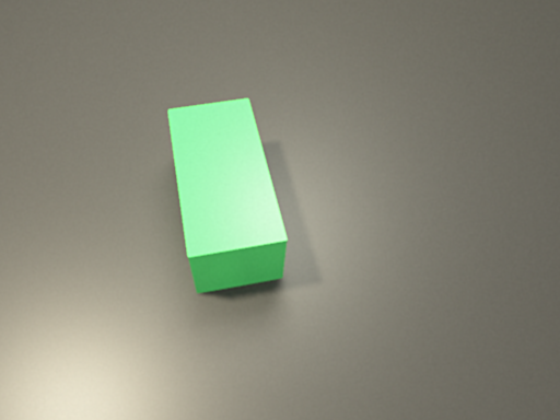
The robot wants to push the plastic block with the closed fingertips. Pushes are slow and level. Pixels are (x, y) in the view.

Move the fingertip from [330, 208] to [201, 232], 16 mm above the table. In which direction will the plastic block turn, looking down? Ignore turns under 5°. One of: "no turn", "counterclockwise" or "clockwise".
clockwise
